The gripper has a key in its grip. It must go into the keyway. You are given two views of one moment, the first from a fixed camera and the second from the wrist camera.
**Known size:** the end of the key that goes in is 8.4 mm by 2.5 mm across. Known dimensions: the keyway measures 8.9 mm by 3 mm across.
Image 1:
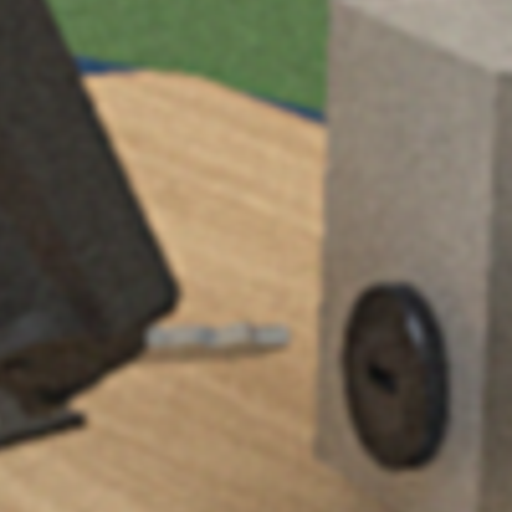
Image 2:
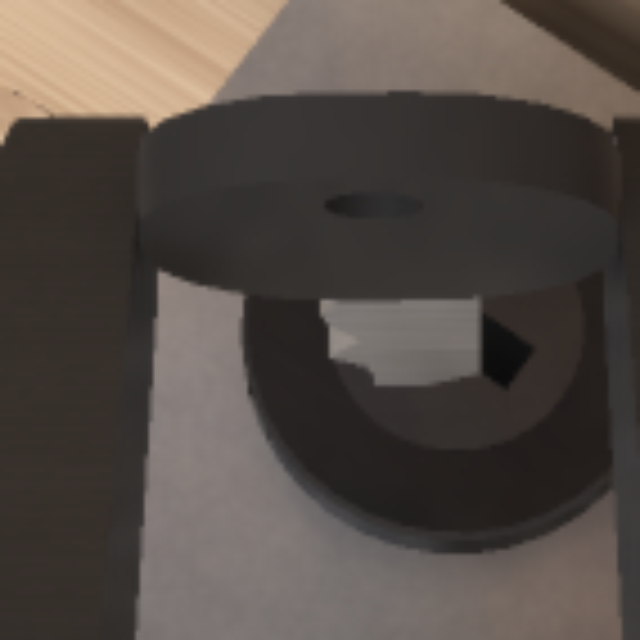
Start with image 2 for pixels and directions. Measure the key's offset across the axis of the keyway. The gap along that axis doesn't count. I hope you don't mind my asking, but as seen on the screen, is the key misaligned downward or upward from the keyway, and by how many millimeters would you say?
Downward, 6 mm

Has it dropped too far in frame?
Yes

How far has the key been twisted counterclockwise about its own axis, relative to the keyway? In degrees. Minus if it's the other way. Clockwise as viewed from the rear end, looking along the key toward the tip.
+35

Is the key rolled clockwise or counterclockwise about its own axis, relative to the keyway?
counterclockwise

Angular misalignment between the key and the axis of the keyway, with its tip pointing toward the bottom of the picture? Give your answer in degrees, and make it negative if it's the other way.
-2

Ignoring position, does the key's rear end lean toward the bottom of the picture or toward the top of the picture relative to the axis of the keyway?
down

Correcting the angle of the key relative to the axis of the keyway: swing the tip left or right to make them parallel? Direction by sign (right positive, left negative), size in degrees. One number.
-2

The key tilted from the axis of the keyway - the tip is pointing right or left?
right

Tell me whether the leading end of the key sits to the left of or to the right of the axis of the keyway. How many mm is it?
3 mm left
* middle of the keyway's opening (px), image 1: [381, 377]
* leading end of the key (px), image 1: [285, 337]
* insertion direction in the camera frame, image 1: [0.88, -0.03, 0.48]
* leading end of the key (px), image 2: [399, 362]
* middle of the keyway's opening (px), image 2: [456, 325]
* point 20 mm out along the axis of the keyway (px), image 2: [463, 218]
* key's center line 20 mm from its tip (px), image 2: [387, 266]
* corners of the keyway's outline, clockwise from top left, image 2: [407, 260], [536, 348], [506, 390], [377, 301]
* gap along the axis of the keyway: 14 mm
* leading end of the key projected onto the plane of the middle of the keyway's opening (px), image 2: [399, 425]
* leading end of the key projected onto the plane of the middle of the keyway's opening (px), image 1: [381, 327]
